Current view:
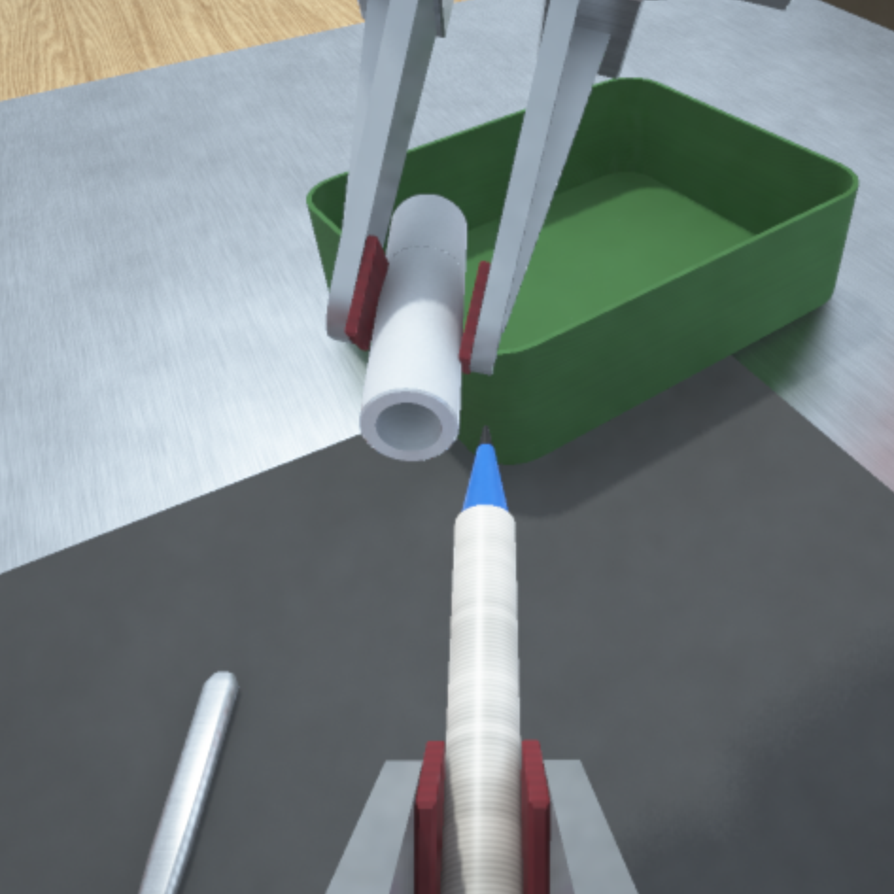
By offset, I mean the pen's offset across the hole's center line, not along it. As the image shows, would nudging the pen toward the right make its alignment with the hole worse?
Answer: Yes
